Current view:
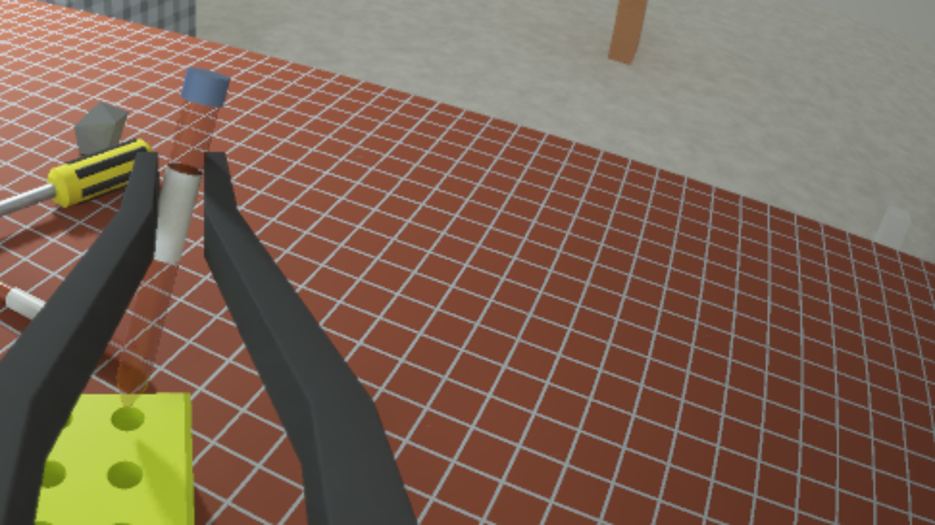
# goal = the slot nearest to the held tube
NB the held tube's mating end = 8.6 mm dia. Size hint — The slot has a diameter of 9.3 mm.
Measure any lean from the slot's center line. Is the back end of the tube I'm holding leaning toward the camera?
No.
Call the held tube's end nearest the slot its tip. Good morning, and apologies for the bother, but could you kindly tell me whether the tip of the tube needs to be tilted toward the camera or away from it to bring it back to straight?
Away
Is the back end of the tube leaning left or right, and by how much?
Right, 16°
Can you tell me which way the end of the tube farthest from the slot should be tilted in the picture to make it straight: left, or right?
Left
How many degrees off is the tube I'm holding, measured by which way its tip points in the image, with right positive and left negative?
-16°
